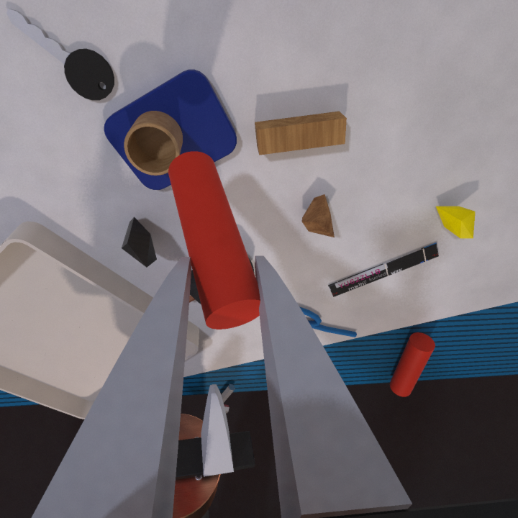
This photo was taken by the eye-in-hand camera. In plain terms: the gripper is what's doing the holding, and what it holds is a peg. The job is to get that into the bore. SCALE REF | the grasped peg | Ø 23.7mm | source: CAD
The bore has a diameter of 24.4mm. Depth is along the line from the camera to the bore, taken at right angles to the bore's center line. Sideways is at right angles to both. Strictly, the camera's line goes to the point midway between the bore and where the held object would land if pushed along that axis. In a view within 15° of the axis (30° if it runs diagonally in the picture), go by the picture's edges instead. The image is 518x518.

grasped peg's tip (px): (192, 170)
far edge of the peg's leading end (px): (184, 187)
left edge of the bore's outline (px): (127, 141)
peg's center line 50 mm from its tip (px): (216, 249)
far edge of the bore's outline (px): (146, 171)
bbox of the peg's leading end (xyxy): [168, 151, 215, 188]
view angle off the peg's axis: 42 deg
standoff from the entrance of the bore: 13.9 mm
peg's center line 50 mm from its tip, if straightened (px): (184, 223)
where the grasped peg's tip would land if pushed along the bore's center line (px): (193, 160)
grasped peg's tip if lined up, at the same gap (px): (147, 160)
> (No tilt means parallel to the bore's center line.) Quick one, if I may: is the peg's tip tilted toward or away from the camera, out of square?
Toward
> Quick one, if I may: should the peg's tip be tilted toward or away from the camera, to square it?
Away
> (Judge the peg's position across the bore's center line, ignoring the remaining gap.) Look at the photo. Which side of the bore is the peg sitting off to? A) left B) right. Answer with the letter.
B
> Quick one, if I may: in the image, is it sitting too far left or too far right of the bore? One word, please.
right
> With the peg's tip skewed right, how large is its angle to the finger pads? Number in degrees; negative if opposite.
-14
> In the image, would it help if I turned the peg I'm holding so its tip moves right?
Yes
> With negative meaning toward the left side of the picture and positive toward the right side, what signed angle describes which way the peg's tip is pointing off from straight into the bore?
-19°
